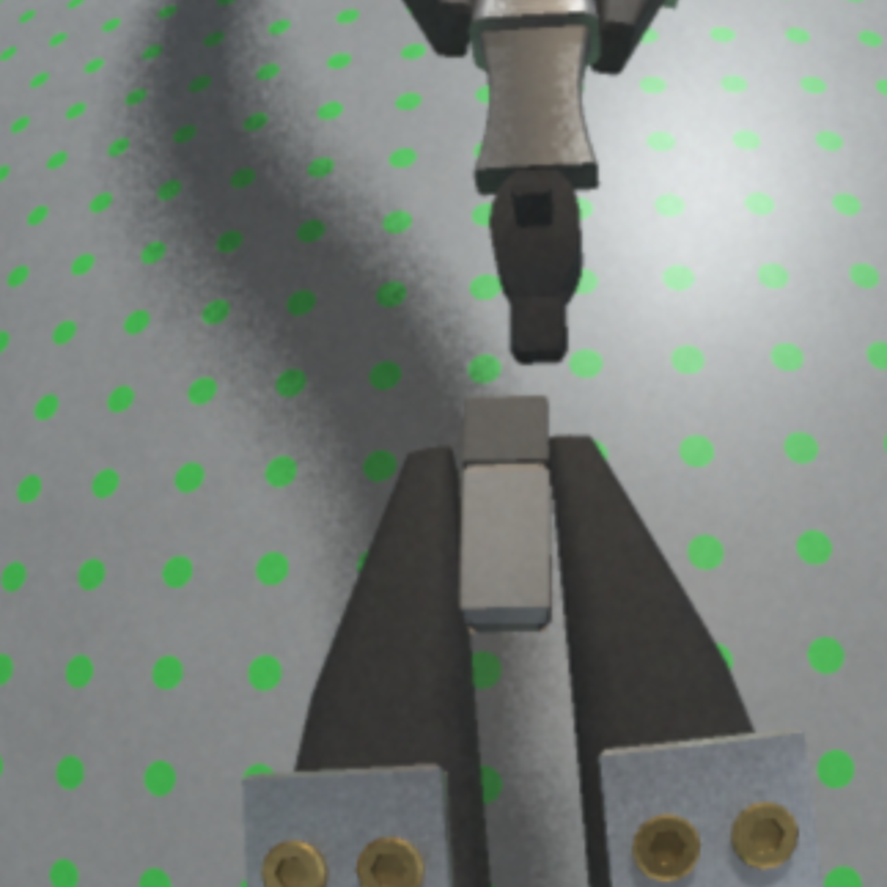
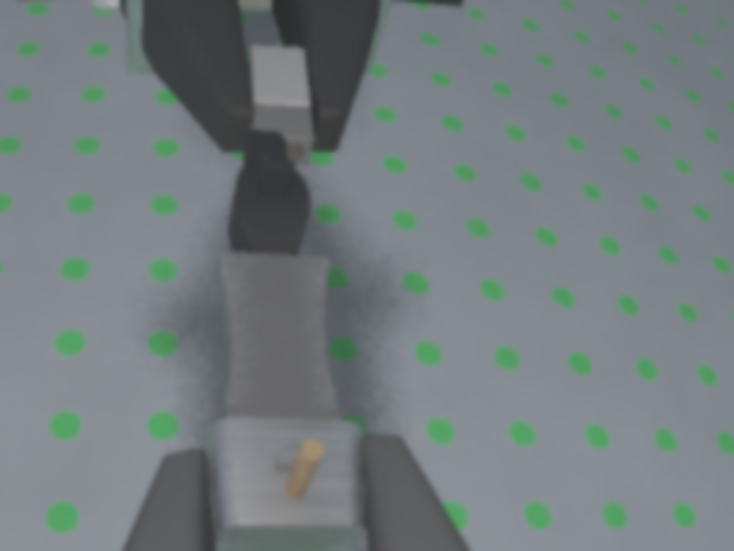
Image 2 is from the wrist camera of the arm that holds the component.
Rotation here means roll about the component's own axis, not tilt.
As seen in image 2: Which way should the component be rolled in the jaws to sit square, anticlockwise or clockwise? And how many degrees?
Anticlockwise, 13 deg
